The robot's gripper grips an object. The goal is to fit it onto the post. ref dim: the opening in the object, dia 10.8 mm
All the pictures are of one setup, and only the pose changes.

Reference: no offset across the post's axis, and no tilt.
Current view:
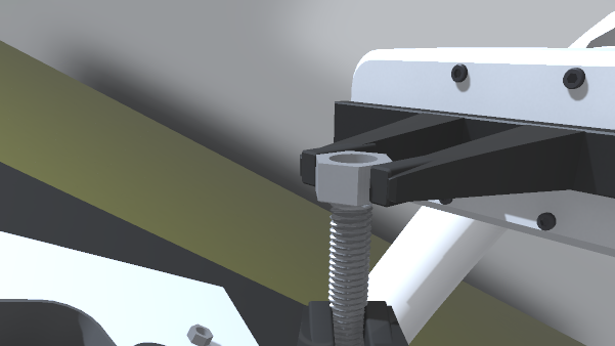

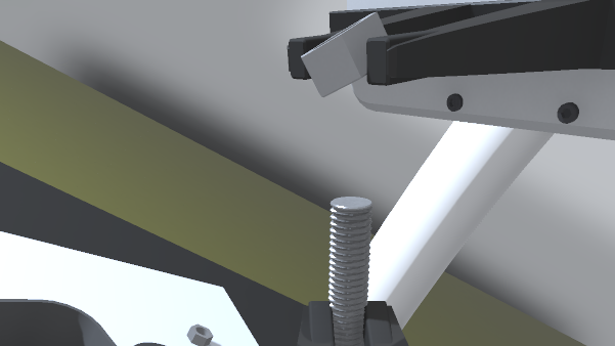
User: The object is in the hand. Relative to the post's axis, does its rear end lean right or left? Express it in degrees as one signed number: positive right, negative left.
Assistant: -29
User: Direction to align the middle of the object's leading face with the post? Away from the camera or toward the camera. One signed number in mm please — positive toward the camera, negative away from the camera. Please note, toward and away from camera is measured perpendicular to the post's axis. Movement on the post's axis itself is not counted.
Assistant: -3.8

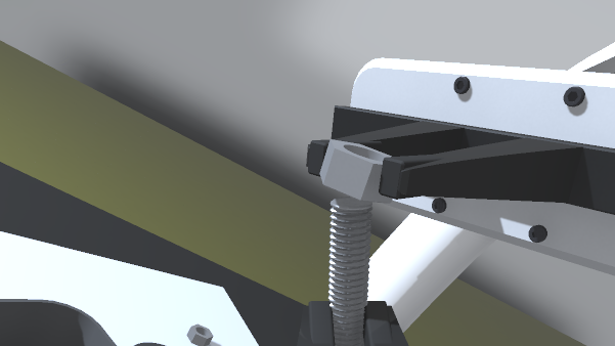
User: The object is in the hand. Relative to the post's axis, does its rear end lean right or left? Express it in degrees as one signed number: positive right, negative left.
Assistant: 16
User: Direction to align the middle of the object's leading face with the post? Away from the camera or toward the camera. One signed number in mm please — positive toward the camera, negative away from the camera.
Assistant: 1.9
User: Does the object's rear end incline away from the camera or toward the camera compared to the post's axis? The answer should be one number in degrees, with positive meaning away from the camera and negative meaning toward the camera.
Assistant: 0
